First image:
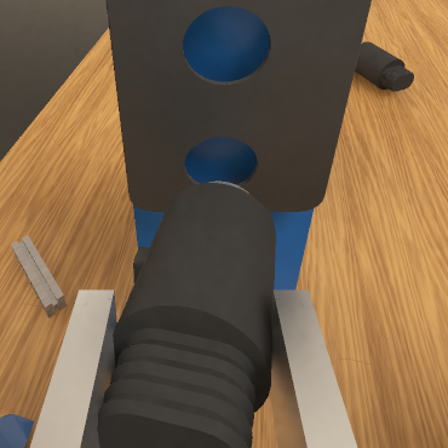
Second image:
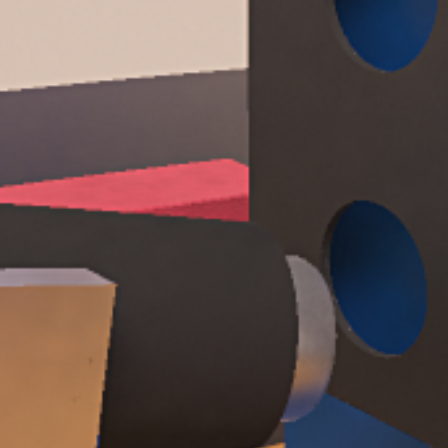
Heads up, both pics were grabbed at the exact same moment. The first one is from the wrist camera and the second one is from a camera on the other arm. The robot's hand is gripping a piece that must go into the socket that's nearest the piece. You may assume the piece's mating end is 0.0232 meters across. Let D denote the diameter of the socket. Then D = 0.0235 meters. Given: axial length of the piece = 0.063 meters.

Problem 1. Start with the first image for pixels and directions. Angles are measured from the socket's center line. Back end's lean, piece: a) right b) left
b
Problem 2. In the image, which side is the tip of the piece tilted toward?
Right
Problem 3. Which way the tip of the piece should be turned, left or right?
It should be turned to the left.
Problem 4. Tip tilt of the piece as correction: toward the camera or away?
As correction, the tip should be tilted 13° toward the camera.
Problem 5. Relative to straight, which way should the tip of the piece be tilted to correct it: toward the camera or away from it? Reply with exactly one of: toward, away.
toward
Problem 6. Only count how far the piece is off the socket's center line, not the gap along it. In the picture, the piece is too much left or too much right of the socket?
Too much left
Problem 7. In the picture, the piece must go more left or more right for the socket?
More right
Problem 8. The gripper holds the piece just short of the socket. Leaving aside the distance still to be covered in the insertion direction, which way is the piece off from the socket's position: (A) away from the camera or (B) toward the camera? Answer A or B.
A
